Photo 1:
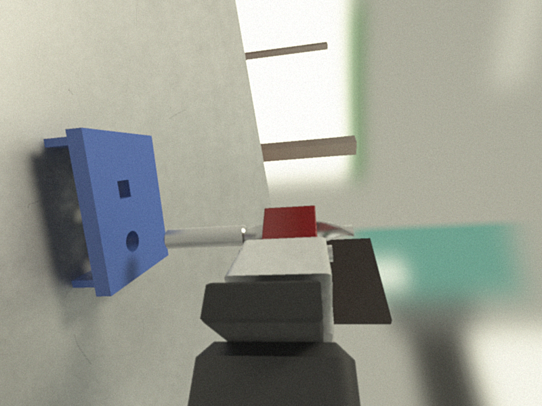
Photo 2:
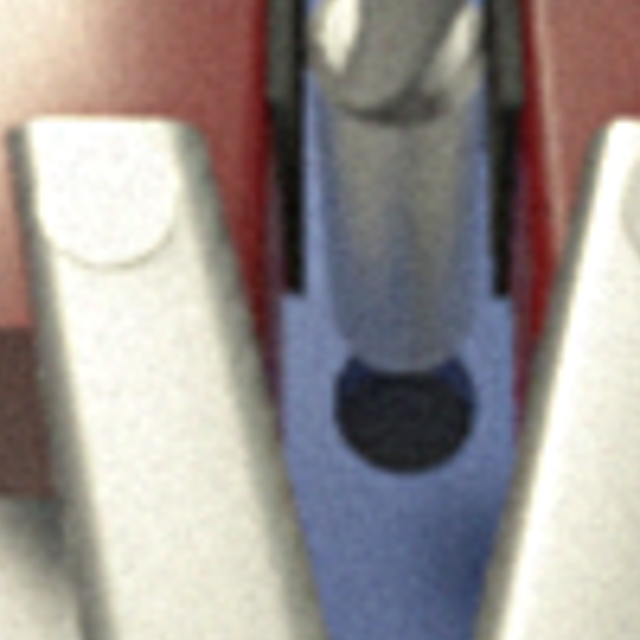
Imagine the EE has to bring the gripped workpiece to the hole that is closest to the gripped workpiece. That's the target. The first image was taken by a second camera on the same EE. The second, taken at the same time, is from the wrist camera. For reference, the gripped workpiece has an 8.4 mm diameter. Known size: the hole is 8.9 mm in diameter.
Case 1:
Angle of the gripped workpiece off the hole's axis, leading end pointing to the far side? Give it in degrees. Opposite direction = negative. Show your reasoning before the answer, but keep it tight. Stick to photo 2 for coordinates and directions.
If it were straight, the gripped workpiece would be seen about 21° from end-on
It's seen about 21° from end-on
Its rear end leans 21 - 21 = 0°
Answer: 0
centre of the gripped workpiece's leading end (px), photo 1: (167, 239)
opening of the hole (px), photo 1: (132, 241)
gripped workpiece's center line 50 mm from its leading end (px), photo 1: (288, 233)
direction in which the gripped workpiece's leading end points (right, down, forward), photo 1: [-0.99, 0.06, 0.14]
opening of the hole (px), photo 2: (404, 402)
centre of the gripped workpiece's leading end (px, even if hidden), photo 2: (403, 304)
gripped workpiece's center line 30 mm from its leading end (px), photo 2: (397, 68)
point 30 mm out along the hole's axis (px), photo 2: (403, 204)
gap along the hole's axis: 15.6 mm
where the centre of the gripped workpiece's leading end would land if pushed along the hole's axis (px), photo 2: (403, 399)
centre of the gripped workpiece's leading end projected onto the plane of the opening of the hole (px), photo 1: (132, 240)
